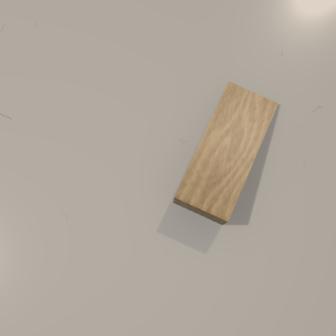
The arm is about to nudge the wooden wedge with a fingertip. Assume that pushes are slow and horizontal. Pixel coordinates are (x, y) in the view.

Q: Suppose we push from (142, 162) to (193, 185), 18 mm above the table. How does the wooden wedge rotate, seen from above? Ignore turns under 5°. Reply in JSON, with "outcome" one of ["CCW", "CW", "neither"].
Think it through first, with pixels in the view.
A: In the view, it goes mostly right.
The center of mass is at (219, 166). Projected to the push's height, it's at (222, 162).
The push's line passes below the center of mass.
Pushing right, below the center of mass, turns it counterclockwise.
Answer: {"outcome": "CCW"}
